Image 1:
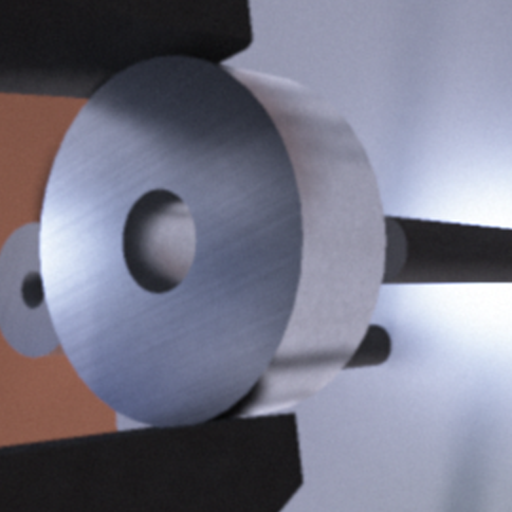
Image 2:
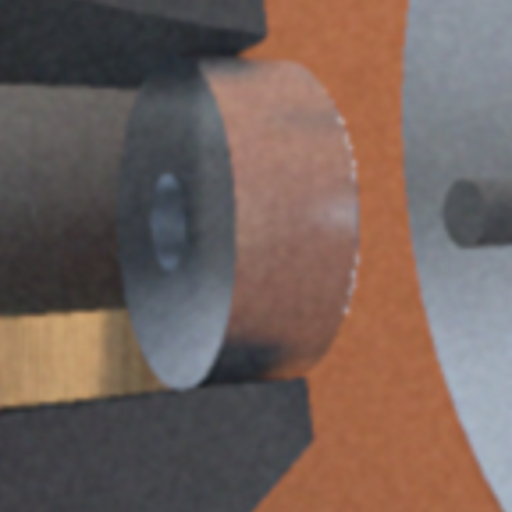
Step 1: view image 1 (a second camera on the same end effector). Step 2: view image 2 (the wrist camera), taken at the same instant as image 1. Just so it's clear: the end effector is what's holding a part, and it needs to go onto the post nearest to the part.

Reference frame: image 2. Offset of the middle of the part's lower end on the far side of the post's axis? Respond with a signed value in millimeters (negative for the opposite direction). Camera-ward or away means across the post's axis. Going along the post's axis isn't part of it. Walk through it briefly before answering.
Image 2: leading end at (277,219), post at (463,213)
Image 1: leading end at (247,243), post at (377,249)
Let g be the gap along the axis, d the offset away from image 2's camera, and s the offset downward in image 2
s ≈ -0.1 mm
In image 2 it looks 15.1 mm out along the axis: 0.79 g + 0.62 d = 15.1
In image 1 it looks 10.0 mm out along the axis: 0.56 g - 0.83 d + 0.04 s = 10.0
Solving: g = 18.7 mm, d = 0.6 mm
Answer: 0.6
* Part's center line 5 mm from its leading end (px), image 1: (203,242)
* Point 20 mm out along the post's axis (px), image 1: (230,242)
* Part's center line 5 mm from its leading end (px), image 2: (221,220)
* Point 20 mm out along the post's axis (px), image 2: (266,220)
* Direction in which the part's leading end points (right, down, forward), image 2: [0.87, -0.02, 0.49]
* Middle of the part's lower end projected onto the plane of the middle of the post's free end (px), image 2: (459,213)
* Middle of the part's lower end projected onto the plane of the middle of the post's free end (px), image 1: (383,250)
